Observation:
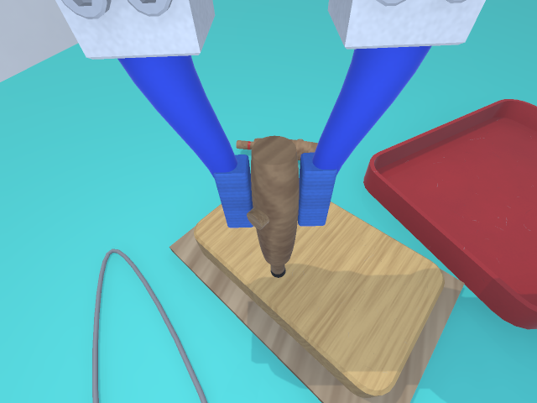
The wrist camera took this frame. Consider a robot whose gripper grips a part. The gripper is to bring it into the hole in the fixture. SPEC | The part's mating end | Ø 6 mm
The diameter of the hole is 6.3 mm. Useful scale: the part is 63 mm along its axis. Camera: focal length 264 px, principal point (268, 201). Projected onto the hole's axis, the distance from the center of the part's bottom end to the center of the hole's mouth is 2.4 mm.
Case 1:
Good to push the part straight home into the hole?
Yes. It's lined up and straight, so slide it straight in.
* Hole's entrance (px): (278, 270)
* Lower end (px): (277, 267)
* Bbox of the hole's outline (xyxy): [270, 263, 285, 277]
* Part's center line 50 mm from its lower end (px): (275, 188)
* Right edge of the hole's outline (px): (285, 270)
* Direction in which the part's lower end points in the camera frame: [0.04, 0.63, 0.77]
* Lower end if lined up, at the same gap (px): (278, 267)
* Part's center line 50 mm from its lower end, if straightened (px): (275, 188)
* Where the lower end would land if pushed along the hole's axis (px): (277, 270)
